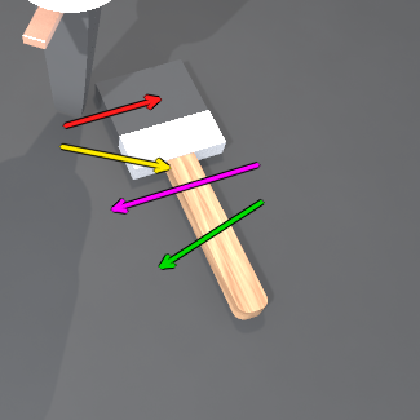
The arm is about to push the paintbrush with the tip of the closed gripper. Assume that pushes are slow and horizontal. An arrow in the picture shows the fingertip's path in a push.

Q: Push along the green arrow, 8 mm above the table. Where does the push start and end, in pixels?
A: From (261, 202) to (162, 266)

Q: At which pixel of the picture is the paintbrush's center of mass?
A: (176, 155)

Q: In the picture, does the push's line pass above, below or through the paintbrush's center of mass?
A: Below it

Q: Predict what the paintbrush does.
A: It slides, and turns clockwise by about 30° (seen from above).
